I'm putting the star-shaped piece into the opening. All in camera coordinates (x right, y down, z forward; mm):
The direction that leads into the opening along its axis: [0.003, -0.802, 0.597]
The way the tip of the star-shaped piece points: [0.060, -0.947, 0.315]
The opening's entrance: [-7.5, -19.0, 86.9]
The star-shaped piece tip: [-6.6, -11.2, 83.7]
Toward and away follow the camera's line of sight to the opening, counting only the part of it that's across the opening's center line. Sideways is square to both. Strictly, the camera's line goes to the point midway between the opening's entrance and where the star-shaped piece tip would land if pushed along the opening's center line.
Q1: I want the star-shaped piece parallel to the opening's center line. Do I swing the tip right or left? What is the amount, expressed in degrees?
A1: Left, 1°
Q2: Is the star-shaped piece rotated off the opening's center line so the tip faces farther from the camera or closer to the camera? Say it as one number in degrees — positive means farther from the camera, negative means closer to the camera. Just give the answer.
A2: -19
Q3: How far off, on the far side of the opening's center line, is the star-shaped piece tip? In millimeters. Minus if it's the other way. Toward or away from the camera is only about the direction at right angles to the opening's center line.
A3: +2
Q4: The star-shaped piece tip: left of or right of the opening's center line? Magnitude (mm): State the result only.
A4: Right, 1 mm
